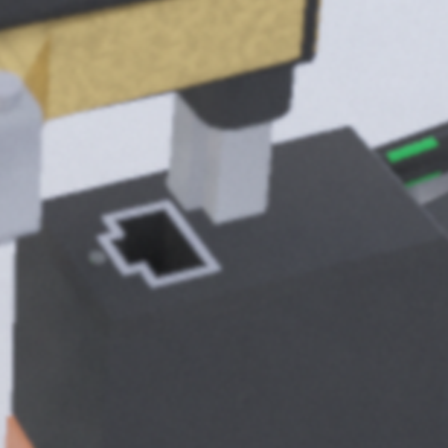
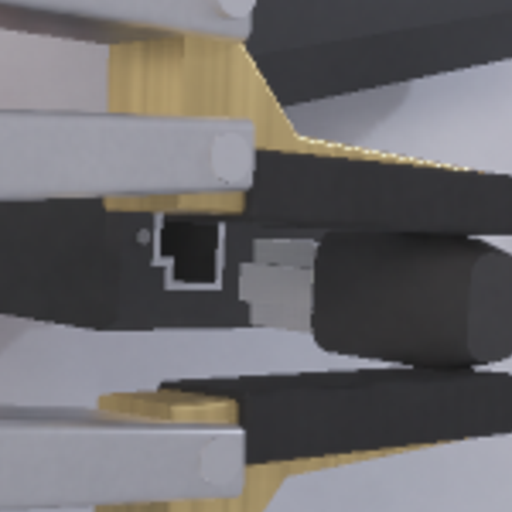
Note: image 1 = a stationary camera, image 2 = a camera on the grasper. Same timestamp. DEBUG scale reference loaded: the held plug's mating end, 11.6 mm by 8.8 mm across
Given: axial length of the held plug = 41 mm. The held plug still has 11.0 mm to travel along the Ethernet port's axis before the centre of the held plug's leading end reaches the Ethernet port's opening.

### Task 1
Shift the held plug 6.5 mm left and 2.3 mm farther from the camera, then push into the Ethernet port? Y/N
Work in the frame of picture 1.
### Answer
Yes. It's already straight, so go ahead.
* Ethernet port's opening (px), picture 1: (160, 243)
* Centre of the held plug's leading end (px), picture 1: (217, 190)
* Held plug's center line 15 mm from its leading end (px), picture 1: (225, 90)
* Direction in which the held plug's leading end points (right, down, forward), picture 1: [0.04, 0.86, 0.51]
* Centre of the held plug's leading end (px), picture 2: (271, 281)
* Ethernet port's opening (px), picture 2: (196, 238)
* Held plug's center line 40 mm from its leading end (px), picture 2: (490, 306)
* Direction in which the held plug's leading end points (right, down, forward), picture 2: [-0.77, -0.07, 0.64]
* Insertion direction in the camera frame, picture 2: [-0.76, -0.06, 0.65]
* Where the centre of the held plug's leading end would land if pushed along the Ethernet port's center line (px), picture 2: (221, 275)
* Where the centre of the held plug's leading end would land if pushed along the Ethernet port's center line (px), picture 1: (212, 259)
